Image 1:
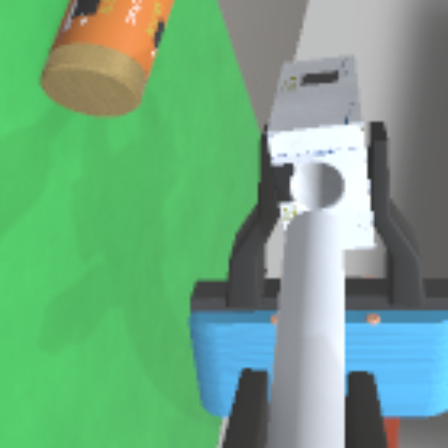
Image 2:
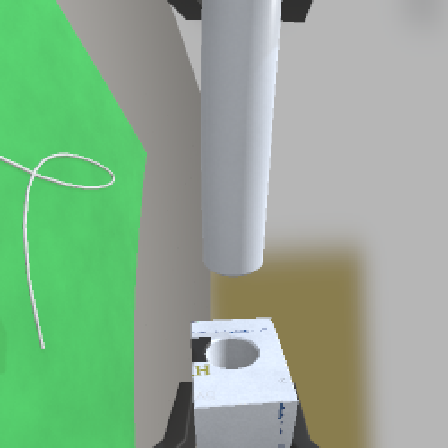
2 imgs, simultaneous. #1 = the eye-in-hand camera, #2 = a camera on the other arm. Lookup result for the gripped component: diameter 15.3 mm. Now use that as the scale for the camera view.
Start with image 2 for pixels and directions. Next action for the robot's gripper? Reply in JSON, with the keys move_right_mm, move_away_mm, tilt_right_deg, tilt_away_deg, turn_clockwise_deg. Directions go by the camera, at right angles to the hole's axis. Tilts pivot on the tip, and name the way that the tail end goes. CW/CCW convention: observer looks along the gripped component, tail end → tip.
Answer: {"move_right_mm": 0.0, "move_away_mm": 0.0, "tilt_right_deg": 1, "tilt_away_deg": 7, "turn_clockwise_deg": 0}
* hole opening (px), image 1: (316, 187)
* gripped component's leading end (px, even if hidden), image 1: (314, 231)
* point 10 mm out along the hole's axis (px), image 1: (316, 201)
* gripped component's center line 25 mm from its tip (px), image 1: (312, 290)
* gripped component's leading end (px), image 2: (233, 263)
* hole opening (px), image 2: (231, 351)
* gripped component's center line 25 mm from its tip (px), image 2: (235, 173)
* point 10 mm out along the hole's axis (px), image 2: (232, 323)
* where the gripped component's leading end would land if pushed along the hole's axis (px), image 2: (231, 351)
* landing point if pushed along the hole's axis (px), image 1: (316, 187)
